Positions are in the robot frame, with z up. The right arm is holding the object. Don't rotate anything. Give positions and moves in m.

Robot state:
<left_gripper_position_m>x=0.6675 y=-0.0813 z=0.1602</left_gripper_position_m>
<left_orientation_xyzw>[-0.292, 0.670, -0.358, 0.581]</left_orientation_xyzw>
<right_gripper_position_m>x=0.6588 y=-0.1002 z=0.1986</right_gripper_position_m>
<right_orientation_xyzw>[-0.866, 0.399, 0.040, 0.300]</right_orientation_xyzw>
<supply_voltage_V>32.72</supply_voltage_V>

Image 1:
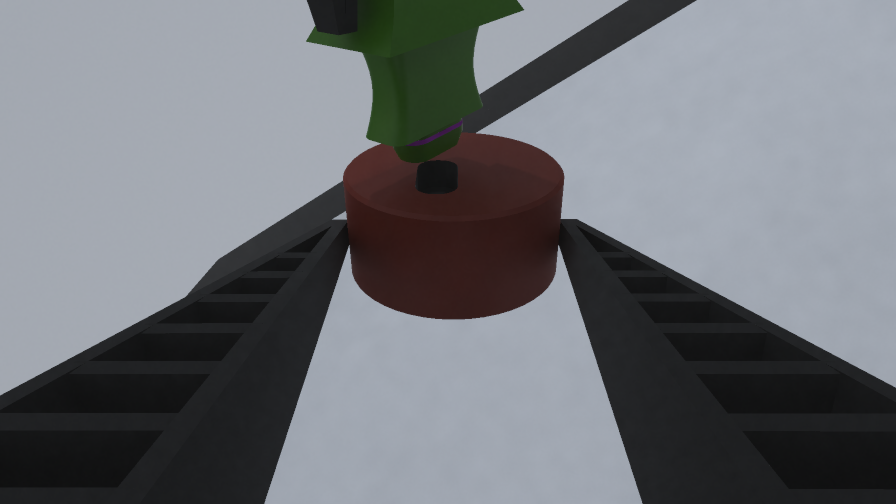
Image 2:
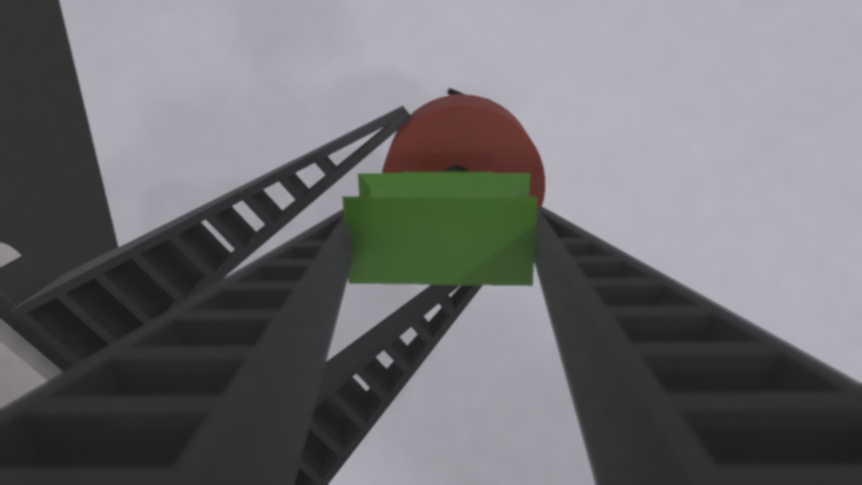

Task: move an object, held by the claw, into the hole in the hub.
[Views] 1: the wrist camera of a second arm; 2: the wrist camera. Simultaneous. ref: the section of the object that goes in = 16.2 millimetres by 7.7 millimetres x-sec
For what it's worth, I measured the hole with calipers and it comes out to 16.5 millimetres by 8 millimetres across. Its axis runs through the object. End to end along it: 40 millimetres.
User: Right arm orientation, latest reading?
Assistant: [-0.866, 0.399, 0.040, 0.300]
